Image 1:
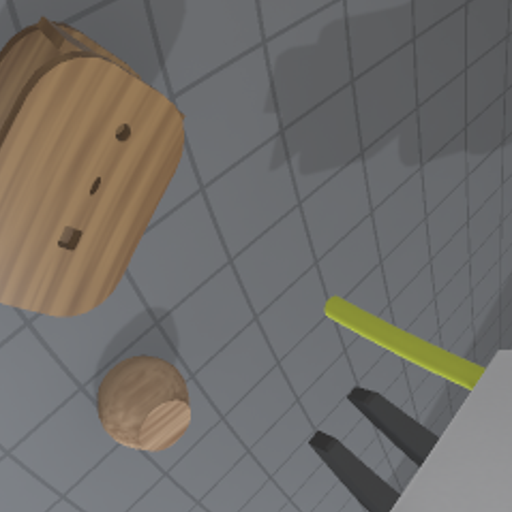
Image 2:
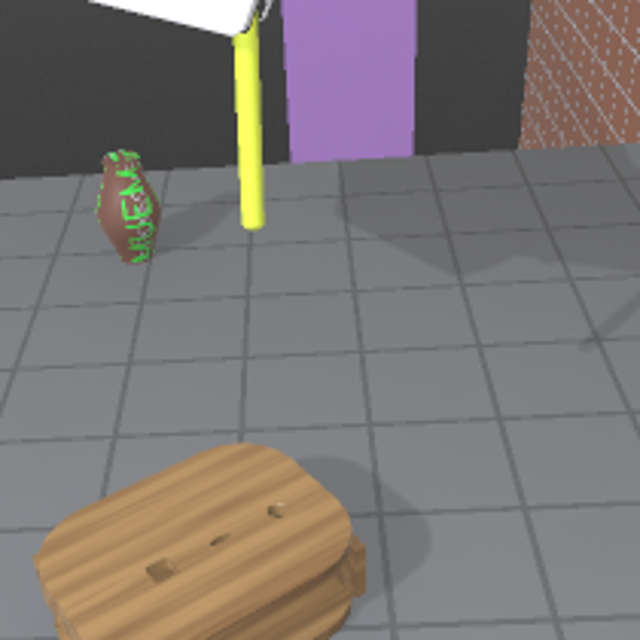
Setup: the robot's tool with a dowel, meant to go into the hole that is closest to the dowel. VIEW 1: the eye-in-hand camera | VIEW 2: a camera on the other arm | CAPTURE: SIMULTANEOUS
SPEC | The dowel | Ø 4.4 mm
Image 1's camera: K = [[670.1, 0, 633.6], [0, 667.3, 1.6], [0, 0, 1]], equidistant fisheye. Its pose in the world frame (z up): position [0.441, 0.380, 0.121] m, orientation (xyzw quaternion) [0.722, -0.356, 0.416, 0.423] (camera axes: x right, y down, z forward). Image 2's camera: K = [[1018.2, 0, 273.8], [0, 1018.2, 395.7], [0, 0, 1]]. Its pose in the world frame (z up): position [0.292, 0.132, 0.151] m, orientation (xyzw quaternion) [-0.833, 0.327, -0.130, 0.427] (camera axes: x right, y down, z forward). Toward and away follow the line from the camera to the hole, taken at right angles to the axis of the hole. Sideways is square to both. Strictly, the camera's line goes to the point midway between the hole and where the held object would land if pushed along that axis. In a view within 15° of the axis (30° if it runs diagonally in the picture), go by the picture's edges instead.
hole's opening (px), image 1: (123, 132)
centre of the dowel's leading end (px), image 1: (330, 305)
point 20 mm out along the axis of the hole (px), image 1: (164, 170)
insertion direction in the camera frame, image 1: [-0.90, -0.32, 0.30]
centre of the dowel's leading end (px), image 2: (253, 227)
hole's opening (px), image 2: (277, 510)
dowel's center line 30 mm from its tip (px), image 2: (247, 67)
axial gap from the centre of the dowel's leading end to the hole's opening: 75.4 mm
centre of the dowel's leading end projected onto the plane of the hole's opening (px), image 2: (277, 510)
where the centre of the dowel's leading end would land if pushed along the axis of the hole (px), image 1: (123, 132)
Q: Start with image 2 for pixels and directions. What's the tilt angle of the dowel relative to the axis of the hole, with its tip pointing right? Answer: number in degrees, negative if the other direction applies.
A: -2
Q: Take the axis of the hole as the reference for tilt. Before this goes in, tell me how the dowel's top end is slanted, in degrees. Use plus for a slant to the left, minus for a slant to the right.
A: -2°
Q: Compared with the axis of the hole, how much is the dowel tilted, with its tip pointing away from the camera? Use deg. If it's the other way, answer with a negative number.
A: -9
